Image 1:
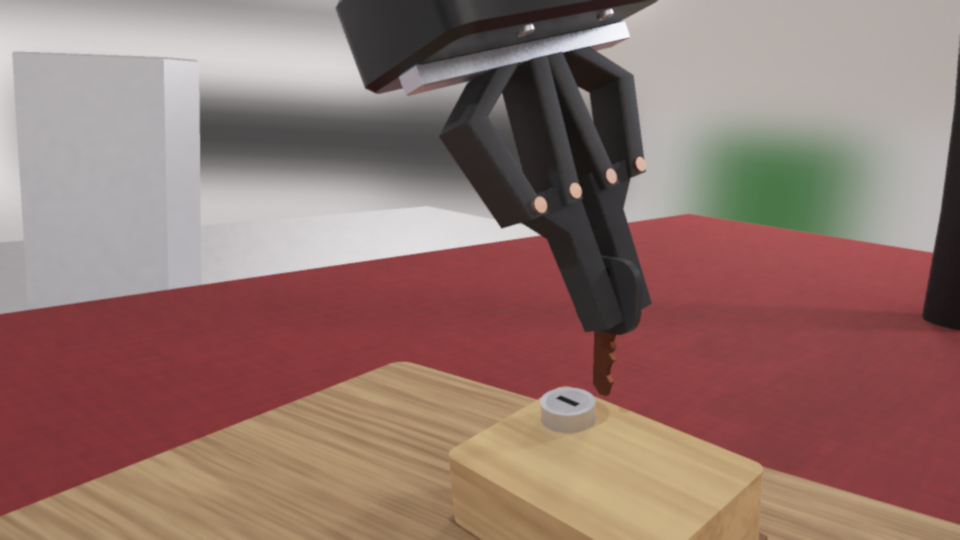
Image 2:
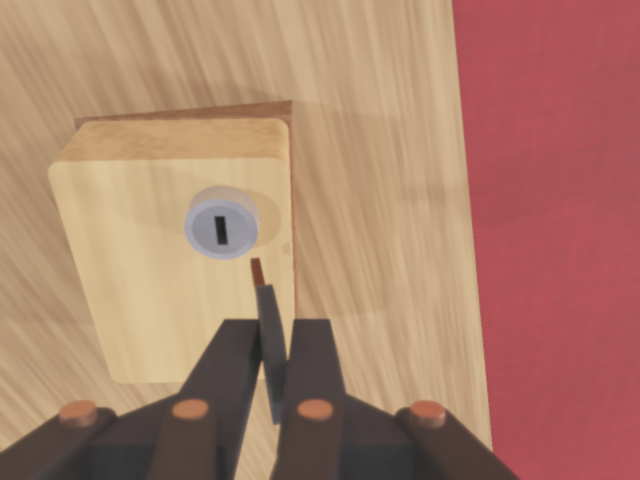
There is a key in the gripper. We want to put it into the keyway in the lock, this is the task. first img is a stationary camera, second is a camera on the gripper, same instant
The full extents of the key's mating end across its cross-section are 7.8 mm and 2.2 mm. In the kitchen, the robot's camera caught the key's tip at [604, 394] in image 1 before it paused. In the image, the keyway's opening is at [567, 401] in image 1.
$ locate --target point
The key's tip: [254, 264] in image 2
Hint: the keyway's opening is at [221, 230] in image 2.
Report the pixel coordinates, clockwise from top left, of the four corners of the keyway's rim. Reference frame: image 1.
[555, 398], [560, 395], [580, 403], [575, 406]
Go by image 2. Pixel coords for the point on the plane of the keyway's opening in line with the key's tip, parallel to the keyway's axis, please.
[255, 259]
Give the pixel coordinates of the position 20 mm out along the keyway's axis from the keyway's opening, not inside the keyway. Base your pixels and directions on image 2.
[211, 283]
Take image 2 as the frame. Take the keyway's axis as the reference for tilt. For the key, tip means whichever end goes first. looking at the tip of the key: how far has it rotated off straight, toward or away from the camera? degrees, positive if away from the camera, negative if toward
+6°
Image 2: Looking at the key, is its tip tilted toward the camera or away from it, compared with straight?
away
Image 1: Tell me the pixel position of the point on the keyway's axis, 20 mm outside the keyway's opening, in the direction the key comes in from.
[565, 344]
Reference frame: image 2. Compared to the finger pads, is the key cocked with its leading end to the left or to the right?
Left
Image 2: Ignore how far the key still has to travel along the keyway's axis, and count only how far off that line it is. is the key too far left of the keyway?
no
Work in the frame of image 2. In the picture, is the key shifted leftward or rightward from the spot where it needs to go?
It's shifted rightward.
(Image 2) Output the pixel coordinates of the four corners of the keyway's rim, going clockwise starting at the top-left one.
[213, 216], [225, 215], [228, 244], [217, 244]
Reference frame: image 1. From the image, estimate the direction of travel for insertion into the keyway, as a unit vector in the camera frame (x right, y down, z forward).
[0.07, 0.94, 0.34]
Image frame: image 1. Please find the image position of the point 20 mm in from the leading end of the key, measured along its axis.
[606, 333]
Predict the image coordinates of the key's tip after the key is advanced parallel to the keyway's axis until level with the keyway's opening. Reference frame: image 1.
[604, 400]
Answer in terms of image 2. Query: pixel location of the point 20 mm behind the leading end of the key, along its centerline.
[264, 314]
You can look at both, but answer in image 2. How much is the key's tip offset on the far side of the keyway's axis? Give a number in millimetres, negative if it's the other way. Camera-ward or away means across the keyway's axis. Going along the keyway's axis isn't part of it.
7
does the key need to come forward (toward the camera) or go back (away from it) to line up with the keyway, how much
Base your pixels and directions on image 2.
forward, 7 mm
